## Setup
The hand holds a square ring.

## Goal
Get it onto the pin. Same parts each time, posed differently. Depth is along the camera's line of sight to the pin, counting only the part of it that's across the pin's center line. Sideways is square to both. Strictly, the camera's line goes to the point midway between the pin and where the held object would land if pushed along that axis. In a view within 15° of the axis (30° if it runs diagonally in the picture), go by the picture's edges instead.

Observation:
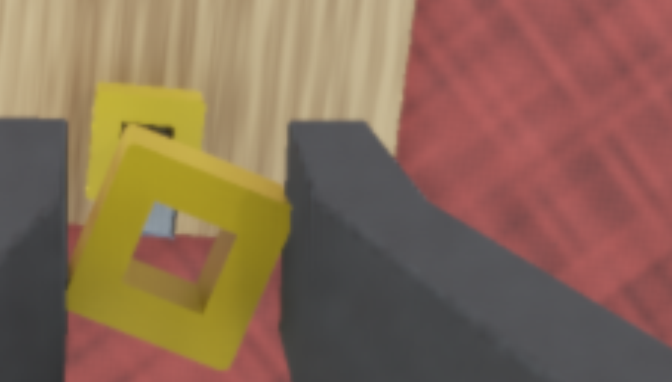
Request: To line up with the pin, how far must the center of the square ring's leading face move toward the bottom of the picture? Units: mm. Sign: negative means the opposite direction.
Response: 8.8
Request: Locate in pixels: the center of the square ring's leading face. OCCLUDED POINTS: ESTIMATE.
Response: (173,231)
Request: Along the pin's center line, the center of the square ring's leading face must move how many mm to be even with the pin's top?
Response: Can't tell exactly from nearly end-on: about 38 to 63 mm. A look from the side would help.

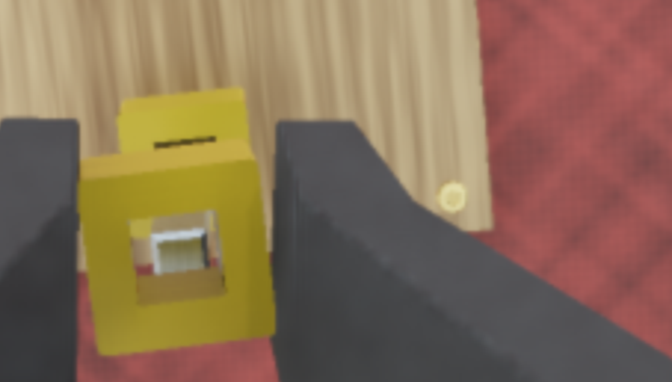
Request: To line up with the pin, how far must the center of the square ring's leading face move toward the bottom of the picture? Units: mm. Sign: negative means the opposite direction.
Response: 5.4
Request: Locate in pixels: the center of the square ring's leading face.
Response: (172,231)
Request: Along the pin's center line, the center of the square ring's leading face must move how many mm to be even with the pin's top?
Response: Can't tell exactly from nearly end-on: about 0 to 18 mm. A look from the side would help.

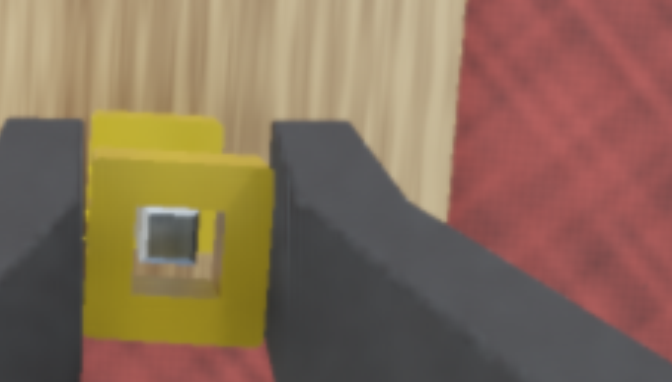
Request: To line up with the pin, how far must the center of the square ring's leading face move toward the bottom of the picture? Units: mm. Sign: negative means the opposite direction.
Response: 0.6
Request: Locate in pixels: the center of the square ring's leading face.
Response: (172,235)
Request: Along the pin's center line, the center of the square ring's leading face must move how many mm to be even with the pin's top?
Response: Can't tell exactly from nearly end-on: about 0 to 12 mm. A look from the side would help.

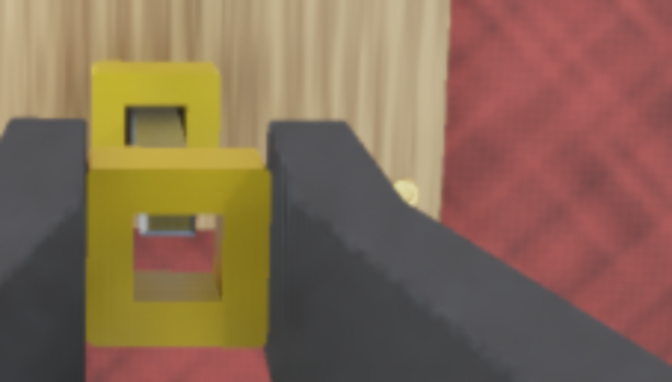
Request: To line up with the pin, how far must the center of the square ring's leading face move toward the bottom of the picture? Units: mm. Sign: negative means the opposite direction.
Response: 0.0
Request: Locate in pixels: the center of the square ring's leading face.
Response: (172,231)
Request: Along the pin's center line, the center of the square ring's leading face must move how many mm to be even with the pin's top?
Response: Can't tell exactly from nearly end-on: about 0 to 21 mm. A look from the side would help.

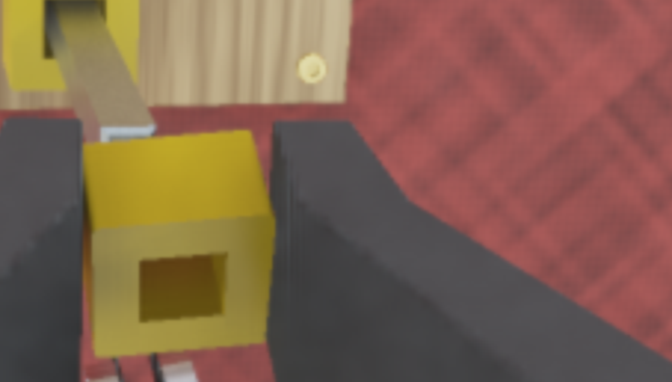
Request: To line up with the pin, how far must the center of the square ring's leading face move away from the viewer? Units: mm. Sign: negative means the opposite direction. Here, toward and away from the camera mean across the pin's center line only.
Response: -0.8
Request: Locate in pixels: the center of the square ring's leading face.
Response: (164,200)
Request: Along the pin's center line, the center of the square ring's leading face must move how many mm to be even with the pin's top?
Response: 14.0 mm

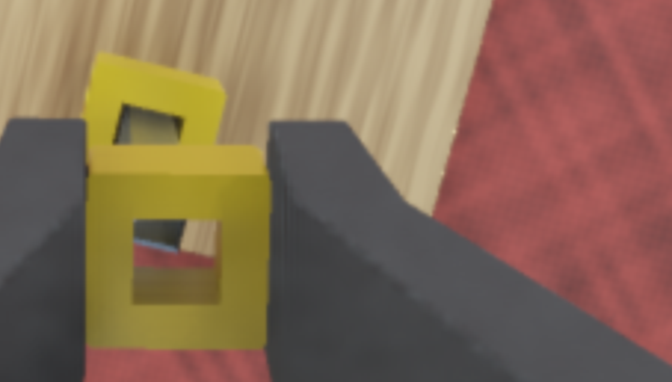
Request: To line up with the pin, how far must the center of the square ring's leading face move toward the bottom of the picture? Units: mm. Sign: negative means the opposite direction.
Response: -0.6
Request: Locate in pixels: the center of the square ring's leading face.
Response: (173,227)
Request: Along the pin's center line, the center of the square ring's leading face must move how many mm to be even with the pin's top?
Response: Can't tell exactly from nearly end-on: about 0 to 9 mm. A look from the side would help.

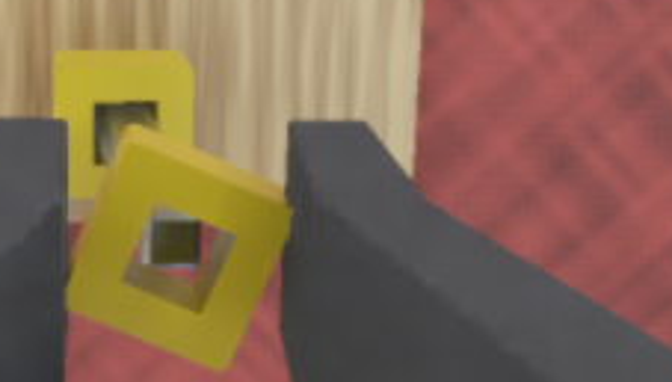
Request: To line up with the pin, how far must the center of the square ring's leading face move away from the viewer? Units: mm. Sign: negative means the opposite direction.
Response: 1.5
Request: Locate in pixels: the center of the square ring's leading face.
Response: (173,231)
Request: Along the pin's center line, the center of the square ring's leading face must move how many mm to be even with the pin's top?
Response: 1.3 mm

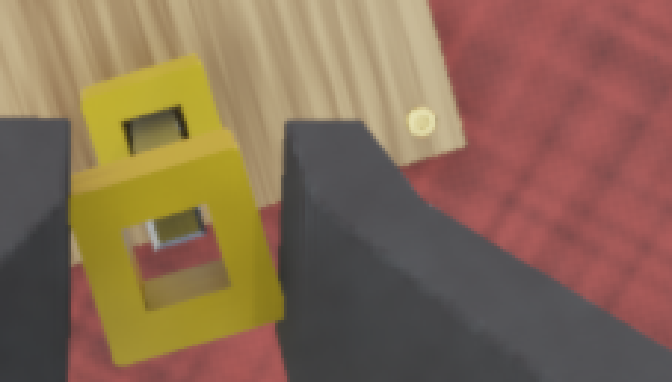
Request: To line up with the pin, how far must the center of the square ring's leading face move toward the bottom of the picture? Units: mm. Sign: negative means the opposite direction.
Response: 0.8
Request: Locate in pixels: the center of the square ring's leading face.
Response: (171,231)
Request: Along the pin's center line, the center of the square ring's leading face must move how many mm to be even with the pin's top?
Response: Can't tell exactly from nearly end-on: about 0 to 20 mm. A look from the side would help.
